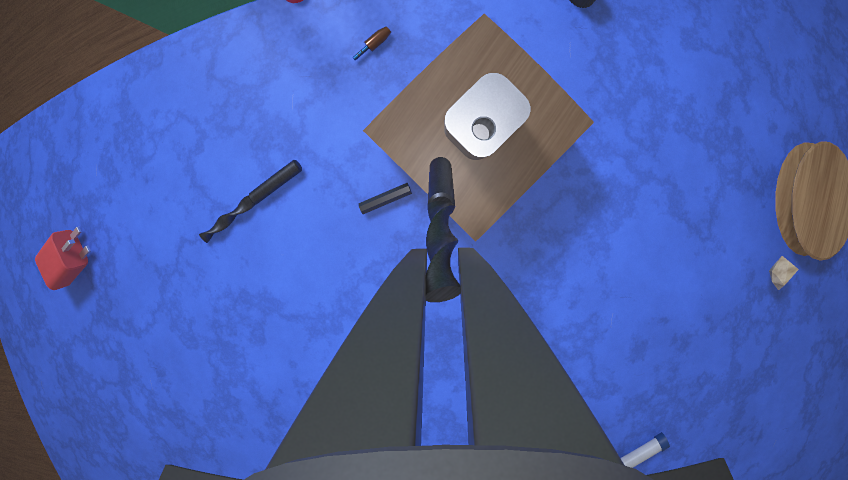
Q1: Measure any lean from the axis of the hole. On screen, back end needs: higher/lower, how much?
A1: Higher, 20.9°
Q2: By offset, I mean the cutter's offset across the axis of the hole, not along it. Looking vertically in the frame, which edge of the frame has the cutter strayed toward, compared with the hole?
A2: The bottom edge
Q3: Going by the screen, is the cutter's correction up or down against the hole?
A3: The correction is up on the screen.
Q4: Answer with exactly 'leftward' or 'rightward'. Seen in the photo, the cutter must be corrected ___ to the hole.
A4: rightward
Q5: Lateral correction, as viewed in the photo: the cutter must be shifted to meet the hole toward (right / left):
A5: Right
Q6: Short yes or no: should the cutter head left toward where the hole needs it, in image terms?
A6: No
